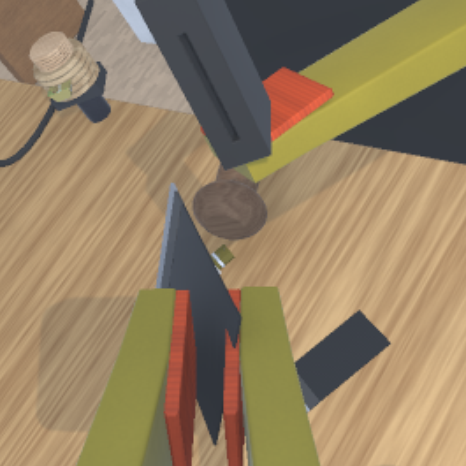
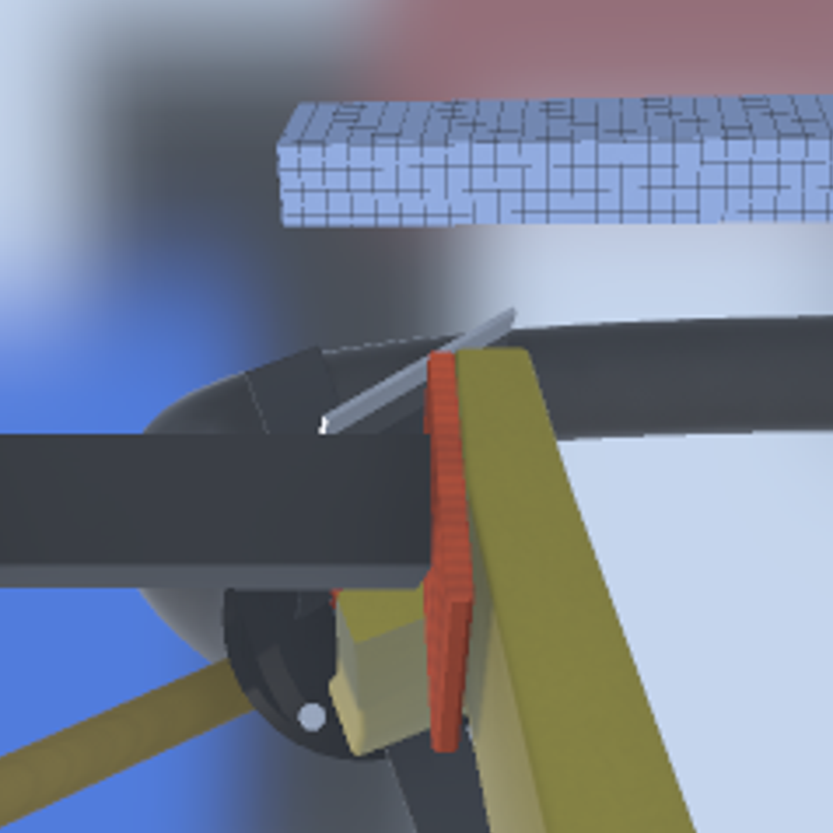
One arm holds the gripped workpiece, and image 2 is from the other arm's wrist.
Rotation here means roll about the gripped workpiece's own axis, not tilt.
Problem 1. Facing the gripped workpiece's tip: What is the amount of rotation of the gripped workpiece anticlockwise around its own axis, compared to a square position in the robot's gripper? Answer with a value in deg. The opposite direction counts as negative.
12

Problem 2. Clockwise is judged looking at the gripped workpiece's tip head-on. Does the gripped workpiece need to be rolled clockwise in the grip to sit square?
Yes

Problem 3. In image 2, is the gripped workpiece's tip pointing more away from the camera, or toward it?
Toward
